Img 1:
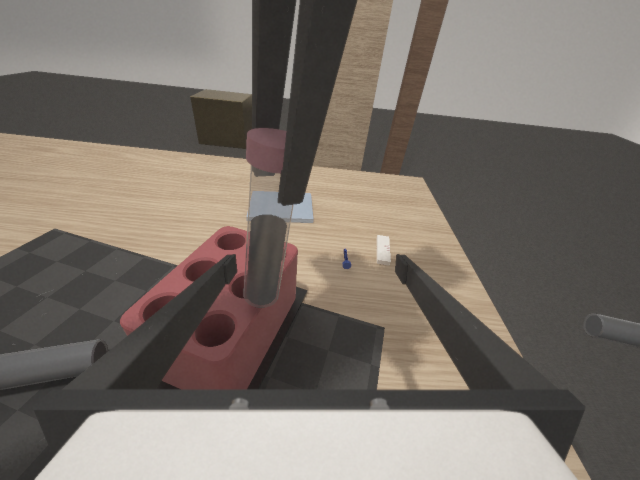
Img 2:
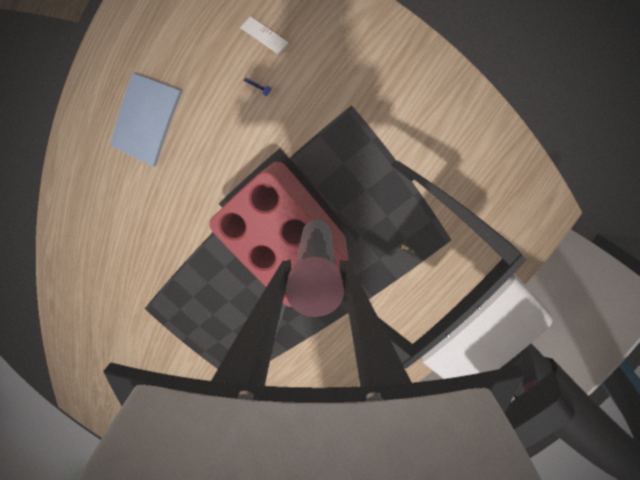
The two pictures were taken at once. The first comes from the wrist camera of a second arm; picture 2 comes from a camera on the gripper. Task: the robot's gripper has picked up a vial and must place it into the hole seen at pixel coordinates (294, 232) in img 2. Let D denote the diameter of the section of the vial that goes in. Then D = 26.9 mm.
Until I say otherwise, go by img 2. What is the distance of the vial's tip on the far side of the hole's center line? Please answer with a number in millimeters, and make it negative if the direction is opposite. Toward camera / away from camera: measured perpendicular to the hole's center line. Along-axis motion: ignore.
-7.3

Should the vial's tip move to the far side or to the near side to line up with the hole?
Far side

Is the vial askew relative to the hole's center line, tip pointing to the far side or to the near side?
Far side

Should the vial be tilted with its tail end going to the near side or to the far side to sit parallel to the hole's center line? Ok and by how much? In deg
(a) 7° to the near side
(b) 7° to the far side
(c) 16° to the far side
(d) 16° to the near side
b

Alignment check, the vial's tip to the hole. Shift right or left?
Left

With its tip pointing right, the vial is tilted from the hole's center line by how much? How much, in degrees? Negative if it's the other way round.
0

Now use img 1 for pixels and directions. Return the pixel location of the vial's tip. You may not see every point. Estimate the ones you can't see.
(261, 295)

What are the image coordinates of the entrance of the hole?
(247, 284)

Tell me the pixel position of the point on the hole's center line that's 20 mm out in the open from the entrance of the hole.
(246, 267)

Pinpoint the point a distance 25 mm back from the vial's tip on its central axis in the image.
(263, 271)

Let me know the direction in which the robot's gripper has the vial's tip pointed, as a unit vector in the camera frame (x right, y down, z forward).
[-0.20, 0.79, 0.57]

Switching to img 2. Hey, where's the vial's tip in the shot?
(316, 233)

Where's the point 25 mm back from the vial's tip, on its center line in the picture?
(316, 240)

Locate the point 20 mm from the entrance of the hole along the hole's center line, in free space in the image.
(292, 241)

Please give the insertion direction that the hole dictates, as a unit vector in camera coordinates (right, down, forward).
[0.03, -0.41, 0.91]

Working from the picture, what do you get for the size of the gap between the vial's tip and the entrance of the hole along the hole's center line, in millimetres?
7.6

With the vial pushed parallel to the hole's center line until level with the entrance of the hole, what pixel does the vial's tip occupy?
(317, 230)

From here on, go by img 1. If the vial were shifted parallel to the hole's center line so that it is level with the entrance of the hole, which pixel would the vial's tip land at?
(261, 301)

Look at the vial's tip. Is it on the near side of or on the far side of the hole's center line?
Near side

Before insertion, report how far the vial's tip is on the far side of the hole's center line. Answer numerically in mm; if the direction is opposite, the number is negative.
-20.0
